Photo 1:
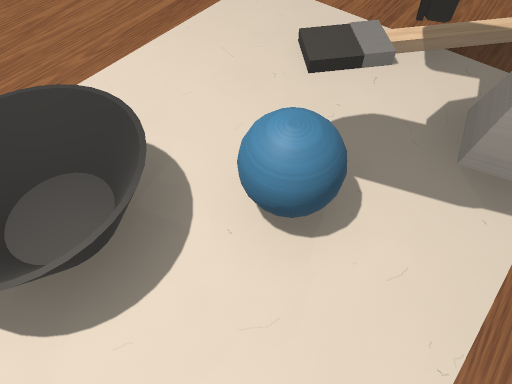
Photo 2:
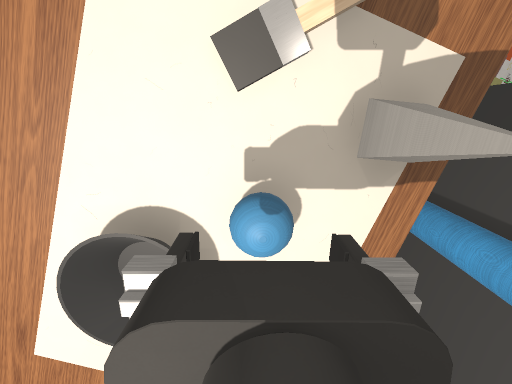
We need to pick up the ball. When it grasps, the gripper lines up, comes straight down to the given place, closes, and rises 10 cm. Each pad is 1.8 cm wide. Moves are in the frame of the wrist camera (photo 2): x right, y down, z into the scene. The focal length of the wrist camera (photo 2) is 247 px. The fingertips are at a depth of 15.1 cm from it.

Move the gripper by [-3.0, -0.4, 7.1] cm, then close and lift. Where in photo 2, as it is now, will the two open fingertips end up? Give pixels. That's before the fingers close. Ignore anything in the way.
[183, 222] and [272, 224]

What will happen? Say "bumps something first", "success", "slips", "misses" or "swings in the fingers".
bumps something first
